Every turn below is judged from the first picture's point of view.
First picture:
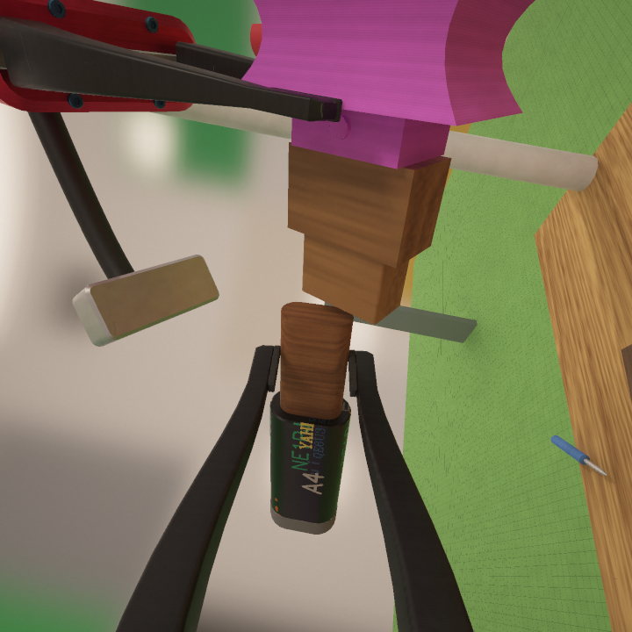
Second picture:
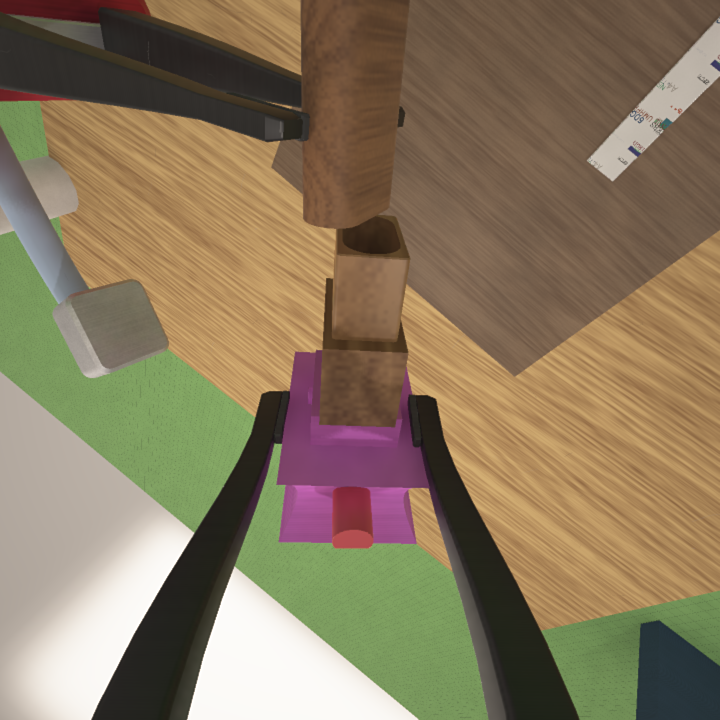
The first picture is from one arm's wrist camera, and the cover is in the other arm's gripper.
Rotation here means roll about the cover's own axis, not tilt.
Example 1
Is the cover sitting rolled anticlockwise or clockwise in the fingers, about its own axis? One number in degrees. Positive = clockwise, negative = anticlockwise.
2

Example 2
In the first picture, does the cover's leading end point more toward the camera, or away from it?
Away
